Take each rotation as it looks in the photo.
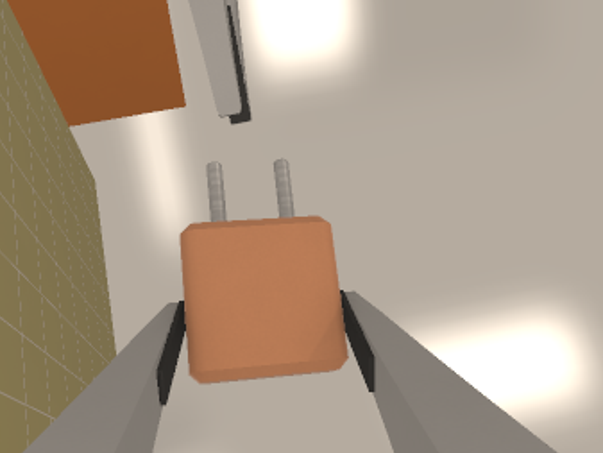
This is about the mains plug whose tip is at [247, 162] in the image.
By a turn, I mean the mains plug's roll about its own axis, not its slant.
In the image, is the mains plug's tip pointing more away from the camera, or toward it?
away

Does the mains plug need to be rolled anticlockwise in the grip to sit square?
yes
